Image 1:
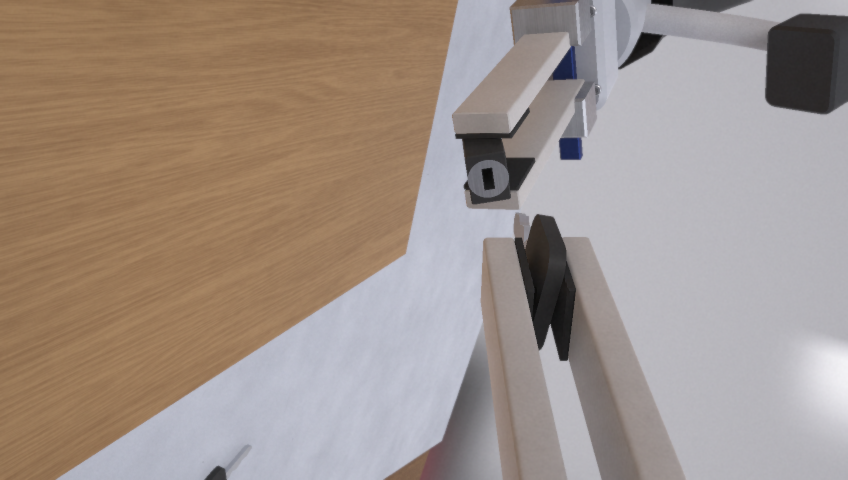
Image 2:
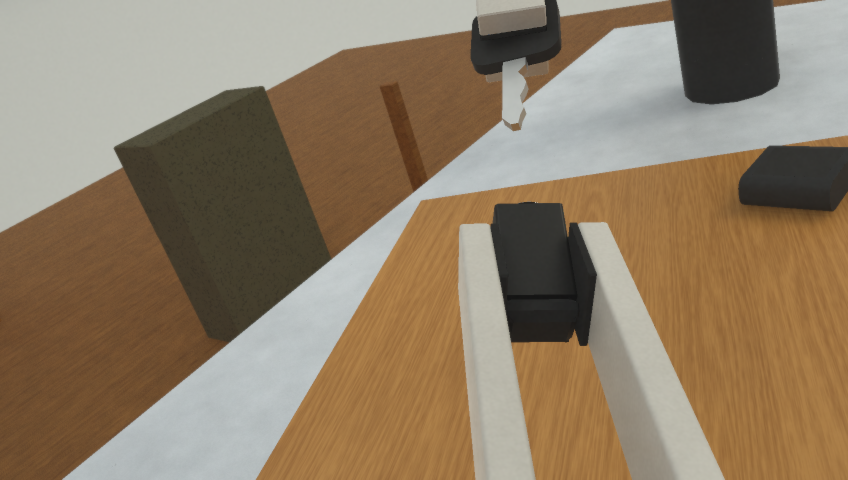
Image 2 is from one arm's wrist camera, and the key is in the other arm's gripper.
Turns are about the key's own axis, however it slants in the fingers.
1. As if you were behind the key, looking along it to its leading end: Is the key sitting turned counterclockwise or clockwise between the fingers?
Clockwise
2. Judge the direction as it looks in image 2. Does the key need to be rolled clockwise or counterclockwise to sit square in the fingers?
Clockwise
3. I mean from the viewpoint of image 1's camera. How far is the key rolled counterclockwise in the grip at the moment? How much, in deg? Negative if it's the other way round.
-10
